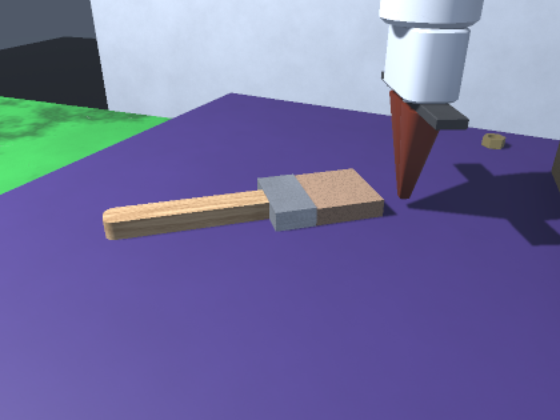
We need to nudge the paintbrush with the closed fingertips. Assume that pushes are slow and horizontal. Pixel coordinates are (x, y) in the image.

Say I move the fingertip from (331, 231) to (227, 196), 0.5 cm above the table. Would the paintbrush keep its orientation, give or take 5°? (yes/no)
no
